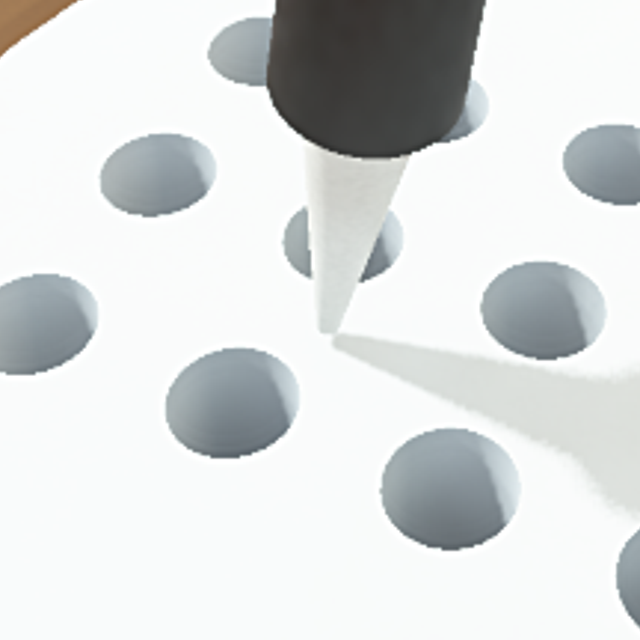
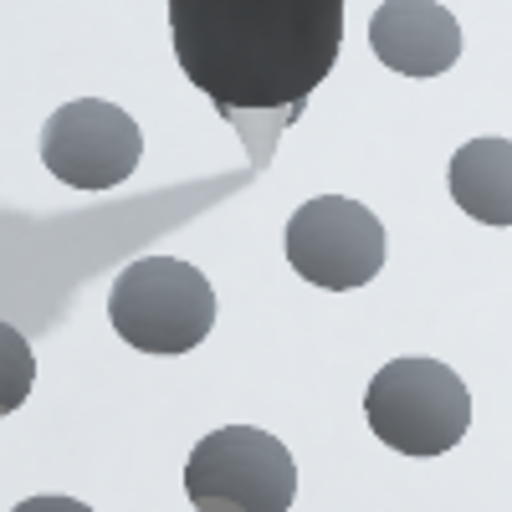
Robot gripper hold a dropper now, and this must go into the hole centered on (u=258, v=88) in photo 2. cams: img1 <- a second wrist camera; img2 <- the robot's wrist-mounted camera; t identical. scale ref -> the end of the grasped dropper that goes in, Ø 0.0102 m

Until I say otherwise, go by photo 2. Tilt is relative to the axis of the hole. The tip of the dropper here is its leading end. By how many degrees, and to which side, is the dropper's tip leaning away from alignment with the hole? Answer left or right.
7.3 degrees, right
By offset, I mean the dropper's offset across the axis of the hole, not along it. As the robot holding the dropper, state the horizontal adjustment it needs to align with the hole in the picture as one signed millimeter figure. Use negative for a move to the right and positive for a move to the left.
+2.4 mm
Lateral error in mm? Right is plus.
2.4 mm
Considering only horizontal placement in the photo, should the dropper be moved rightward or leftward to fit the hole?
It should be moved leftward.
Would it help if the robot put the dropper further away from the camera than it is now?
Yes
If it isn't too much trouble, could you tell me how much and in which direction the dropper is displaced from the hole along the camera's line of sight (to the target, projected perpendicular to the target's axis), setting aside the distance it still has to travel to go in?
9.6 mm toward the camera
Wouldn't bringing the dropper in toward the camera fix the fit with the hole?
No
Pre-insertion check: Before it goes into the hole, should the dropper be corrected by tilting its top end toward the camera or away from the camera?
Its top end should be tilted 4.4° away from the camera.
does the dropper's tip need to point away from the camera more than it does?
no
